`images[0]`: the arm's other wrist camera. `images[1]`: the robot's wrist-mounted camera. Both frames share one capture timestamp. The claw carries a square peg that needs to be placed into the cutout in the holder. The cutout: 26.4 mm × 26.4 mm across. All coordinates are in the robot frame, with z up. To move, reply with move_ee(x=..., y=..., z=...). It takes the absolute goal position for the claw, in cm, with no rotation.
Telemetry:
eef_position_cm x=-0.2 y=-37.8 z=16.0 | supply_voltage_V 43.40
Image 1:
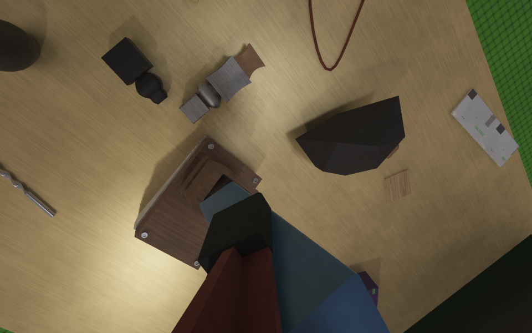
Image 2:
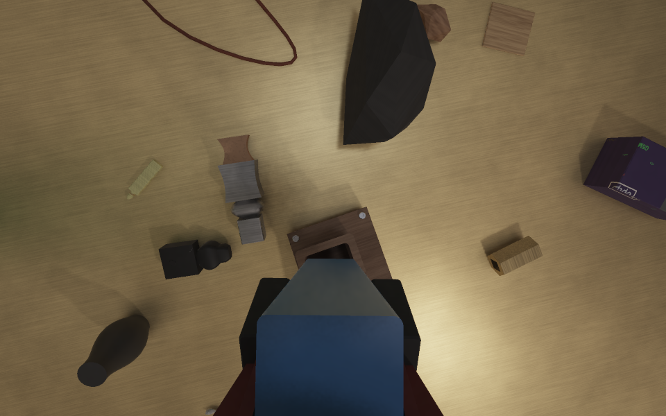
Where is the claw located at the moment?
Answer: x=-0.2 y=-37.8 z=16.0
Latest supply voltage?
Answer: 43.40 V
